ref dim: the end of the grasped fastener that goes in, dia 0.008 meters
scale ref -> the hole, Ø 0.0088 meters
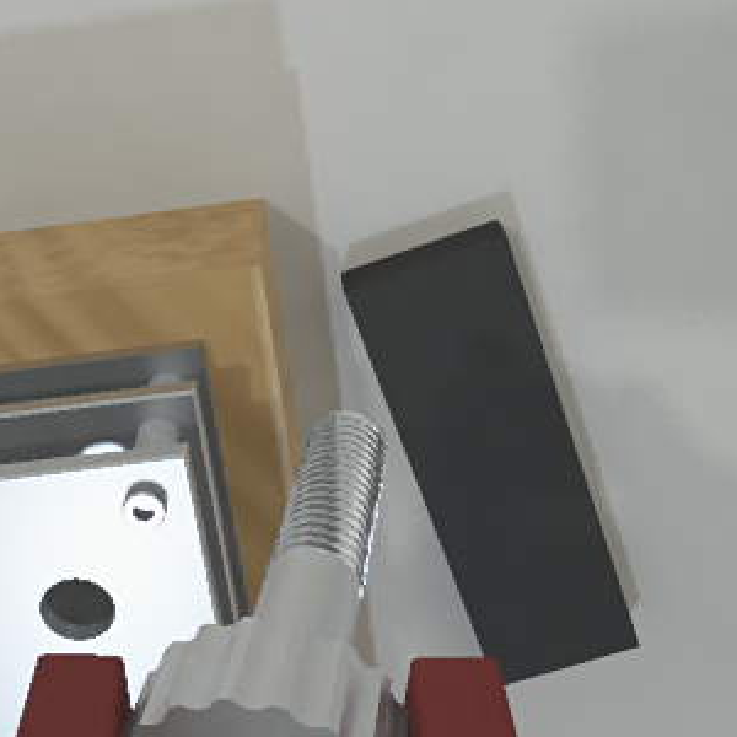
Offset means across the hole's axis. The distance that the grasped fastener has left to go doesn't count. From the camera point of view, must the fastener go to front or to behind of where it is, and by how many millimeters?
To behind, 29.6 mm
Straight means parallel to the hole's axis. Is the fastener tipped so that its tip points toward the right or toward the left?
Its tip points toward the right.
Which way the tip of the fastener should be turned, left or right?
It should be turned to the left.
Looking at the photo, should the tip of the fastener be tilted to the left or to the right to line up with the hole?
To the left.
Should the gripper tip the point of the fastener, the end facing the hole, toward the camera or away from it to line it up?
Away from it
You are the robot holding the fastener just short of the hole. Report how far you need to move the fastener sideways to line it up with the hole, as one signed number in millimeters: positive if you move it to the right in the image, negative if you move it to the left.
-26.7 mm
